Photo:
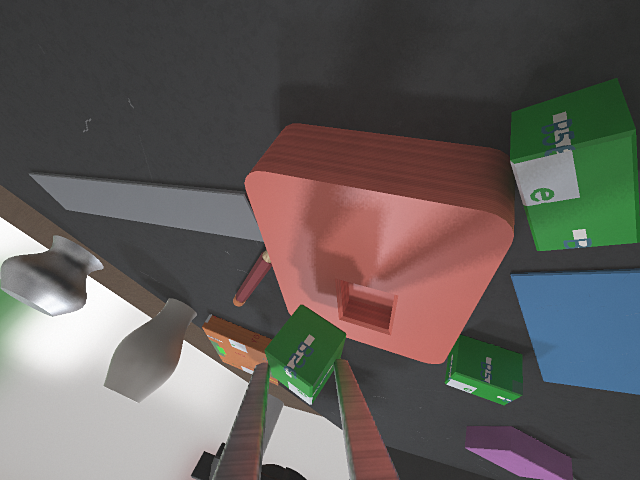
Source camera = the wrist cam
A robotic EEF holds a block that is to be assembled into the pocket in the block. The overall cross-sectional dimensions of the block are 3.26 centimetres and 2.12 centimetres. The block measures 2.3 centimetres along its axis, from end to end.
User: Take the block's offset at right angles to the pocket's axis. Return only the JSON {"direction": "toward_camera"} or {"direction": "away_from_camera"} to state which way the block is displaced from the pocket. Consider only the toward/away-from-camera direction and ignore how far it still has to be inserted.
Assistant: {"direction": "away_from_camera"}
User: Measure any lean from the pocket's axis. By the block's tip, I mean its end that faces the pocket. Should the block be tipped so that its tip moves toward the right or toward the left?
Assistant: Its tip should move toward the left.
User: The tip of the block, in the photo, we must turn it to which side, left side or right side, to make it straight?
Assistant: left
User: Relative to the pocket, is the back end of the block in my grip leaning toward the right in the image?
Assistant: No
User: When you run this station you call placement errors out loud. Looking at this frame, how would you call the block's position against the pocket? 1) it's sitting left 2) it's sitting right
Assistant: 1
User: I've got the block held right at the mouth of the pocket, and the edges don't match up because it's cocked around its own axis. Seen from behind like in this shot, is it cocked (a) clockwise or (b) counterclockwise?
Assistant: a
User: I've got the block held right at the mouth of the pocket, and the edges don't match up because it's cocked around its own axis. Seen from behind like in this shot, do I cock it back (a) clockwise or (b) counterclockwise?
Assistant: b
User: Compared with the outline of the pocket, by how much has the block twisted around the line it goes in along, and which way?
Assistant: Clockwise, 8°.
